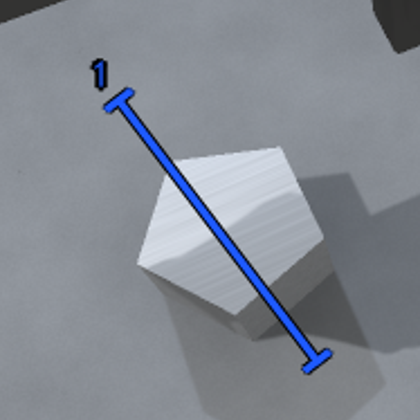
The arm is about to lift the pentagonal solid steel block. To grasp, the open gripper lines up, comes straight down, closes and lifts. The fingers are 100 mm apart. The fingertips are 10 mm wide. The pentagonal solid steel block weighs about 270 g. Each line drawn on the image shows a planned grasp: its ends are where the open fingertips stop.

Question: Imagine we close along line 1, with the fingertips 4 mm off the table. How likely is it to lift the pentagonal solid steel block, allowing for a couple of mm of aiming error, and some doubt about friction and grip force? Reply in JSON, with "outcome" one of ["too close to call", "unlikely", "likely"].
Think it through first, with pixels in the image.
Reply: Open fingertips: (118, 100) and (317, 361)
Way in: clear.
The fingers overlap it by 19 mm from their tips.
Width at the pads: 44 mm
Once gripped, the pads press on it head-on.
Weight: about 270 g
Center of mass: (239, 240), 3 mm horizontally from the middle of where it's gripped
The pads can hold that.
Answer: {"outcome": "likely"}
